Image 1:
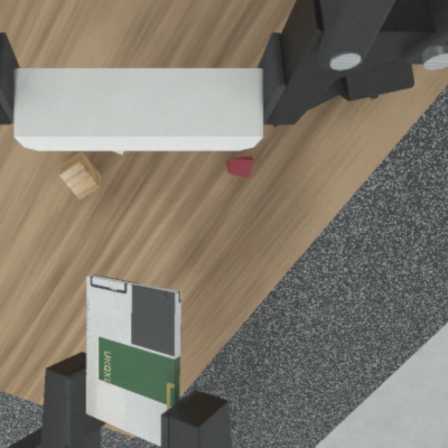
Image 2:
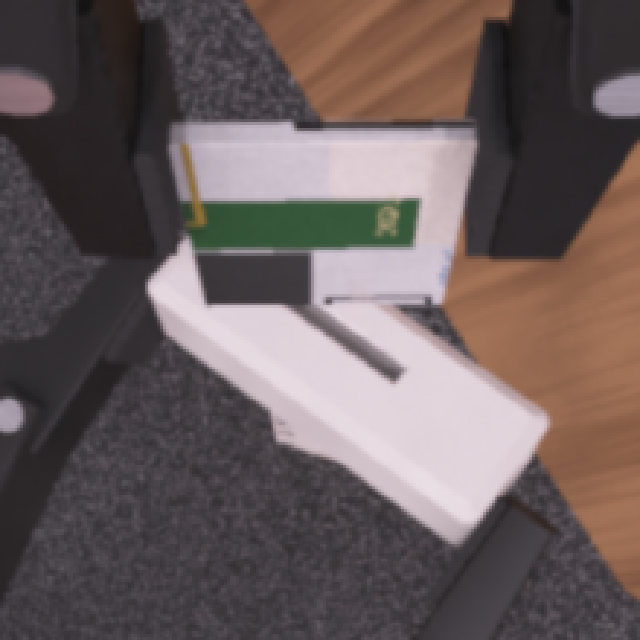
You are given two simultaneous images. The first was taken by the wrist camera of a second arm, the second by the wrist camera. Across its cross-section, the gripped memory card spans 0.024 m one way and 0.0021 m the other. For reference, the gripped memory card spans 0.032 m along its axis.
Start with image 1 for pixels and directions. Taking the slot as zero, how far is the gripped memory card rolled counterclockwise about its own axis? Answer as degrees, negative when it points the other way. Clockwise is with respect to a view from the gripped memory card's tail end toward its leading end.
+38
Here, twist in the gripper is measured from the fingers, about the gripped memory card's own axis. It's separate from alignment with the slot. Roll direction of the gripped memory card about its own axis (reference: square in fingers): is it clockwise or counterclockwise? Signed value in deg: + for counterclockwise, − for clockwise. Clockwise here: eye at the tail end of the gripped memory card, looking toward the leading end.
+1
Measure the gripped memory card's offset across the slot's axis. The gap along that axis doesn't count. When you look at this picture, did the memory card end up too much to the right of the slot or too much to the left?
left
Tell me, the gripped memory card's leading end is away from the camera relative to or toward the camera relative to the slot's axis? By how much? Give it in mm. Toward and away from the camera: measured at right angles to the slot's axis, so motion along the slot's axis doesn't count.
6.7 mm toward
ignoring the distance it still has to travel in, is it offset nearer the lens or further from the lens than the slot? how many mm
nearer the lens, 6.7 mm
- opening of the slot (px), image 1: (157, 149)
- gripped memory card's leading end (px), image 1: (130, 282)
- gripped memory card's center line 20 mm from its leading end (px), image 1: (130, 375)
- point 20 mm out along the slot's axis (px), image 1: (157, 237)
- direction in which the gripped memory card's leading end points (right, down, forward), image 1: [0.01, -1.00, -0.03]
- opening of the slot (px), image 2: (322, 319)
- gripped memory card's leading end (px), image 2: (323, 296)
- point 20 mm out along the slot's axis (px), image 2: (318, 252)
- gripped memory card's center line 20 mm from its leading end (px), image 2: (322, 204)
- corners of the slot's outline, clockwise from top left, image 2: (253, 258), (407, 367), (394, 382), (240, 273)
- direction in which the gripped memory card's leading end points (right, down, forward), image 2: [0.02, 0.31, 0.95]
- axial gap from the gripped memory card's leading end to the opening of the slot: 28.8 mm
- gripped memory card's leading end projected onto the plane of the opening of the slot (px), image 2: (328, 386)
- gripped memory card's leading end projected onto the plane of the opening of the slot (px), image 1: (130, 147)
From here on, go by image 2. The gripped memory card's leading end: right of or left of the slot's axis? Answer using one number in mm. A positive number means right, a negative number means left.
+0.2
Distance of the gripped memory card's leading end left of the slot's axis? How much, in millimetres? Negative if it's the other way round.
-0.2
